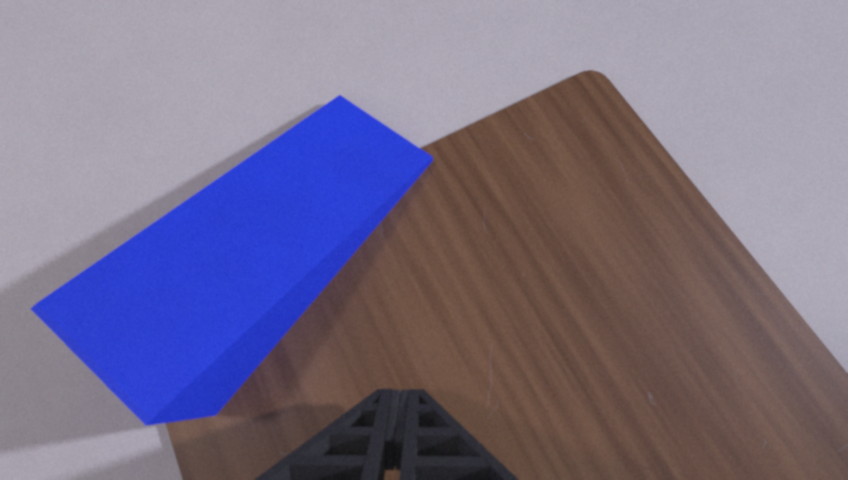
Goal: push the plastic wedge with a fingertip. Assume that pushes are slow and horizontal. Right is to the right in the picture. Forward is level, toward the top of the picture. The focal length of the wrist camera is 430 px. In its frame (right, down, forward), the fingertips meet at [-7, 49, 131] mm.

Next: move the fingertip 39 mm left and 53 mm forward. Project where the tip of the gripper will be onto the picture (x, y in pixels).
[289, 237]

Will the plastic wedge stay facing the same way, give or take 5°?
No.

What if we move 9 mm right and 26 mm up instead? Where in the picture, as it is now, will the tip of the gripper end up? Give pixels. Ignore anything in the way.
[431, 406]

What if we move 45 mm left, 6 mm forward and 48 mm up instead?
[162, 382]

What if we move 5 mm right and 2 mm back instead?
[418, 409]

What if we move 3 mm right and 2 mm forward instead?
[411, 395]
